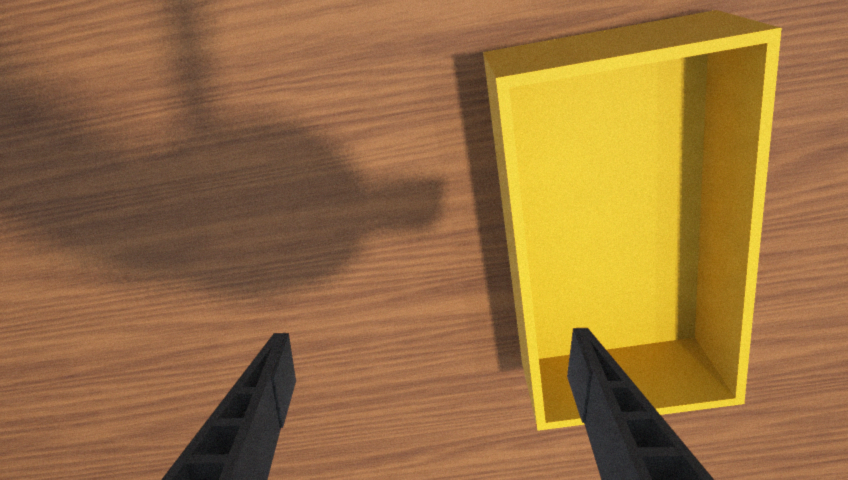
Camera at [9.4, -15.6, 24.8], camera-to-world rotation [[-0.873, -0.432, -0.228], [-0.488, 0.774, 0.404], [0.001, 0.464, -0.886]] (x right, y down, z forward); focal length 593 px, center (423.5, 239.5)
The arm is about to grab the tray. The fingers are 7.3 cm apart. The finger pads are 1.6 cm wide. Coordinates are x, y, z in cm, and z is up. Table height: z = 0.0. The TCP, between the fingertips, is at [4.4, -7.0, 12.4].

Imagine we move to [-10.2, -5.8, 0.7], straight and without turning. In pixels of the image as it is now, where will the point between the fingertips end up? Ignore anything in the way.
[669, 336]

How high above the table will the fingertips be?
0.7 cm

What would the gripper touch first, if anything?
The tray

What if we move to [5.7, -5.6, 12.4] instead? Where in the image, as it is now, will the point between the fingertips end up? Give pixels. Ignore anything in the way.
[361, 373]

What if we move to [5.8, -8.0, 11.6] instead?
[404, 290]

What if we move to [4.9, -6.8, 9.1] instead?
[413, 286]

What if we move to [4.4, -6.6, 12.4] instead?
[422, 366]

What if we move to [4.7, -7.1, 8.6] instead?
[422, 274]

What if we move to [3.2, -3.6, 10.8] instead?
[409, 411]

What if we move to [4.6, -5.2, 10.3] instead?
[396, 351]
